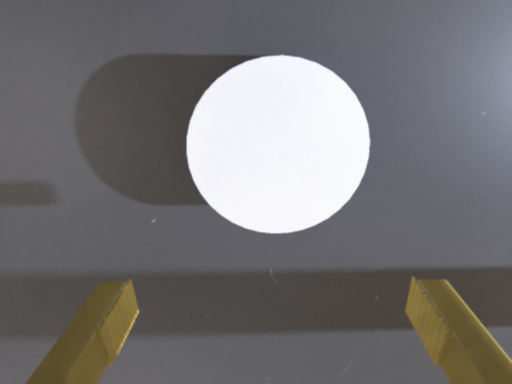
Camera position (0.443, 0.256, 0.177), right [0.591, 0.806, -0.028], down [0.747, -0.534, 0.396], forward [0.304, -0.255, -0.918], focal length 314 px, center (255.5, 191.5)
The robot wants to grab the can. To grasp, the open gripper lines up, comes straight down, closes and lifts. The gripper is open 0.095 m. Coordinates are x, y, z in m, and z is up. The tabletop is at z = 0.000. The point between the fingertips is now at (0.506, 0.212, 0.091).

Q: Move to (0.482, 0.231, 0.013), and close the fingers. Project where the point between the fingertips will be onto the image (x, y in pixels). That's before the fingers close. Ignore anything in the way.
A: (271, 150)

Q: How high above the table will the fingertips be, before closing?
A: 0.013 m

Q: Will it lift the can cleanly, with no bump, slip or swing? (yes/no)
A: yes
